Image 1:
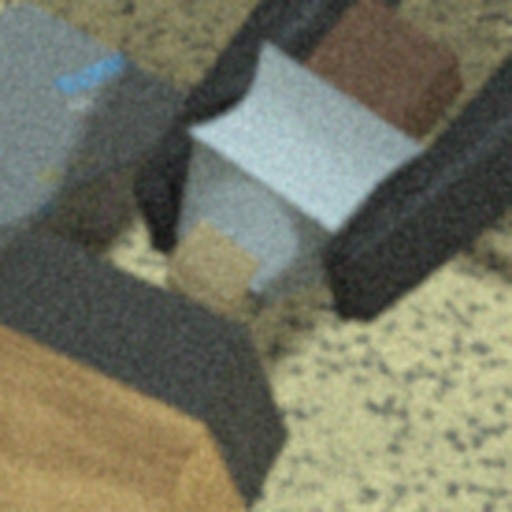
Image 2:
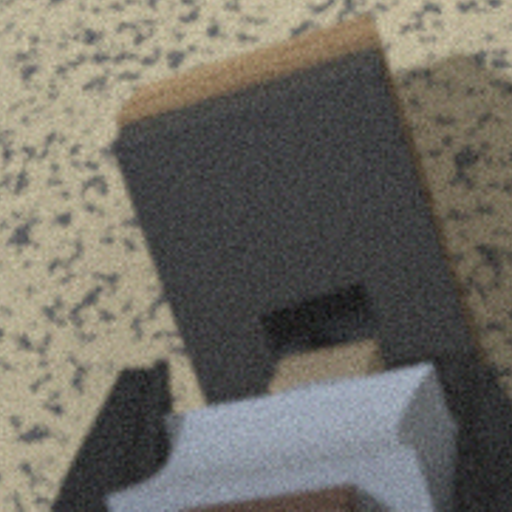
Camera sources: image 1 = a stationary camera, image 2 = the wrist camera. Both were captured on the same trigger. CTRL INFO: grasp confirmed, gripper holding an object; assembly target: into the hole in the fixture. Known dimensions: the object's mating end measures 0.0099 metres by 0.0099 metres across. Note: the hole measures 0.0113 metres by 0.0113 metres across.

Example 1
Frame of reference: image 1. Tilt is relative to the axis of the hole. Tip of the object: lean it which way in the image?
Right
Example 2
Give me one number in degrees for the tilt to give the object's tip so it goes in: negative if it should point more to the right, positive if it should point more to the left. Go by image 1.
-11°
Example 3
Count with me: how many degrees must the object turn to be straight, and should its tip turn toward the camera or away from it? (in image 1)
3 degrees, toward the camera.
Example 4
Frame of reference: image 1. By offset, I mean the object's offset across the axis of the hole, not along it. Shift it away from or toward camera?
Toward
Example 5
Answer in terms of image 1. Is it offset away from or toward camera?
Away
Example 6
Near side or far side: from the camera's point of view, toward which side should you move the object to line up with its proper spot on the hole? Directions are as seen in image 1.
Near side
